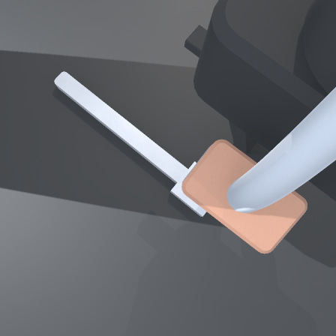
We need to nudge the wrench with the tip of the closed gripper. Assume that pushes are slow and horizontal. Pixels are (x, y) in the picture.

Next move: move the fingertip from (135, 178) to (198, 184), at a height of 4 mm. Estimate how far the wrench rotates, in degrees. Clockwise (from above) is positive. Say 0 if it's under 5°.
-14
